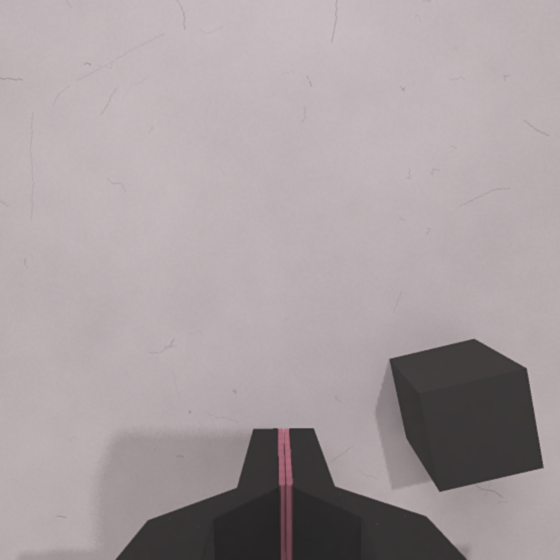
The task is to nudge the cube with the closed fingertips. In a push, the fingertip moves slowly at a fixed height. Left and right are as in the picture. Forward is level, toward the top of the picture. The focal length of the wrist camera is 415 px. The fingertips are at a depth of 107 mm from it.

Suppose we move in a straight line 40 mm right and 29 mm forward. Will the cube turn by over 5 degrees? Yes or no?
Yes

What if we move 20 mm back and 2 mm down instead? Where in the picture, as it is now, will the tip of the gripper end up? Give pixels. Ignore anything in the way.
(283, 534)
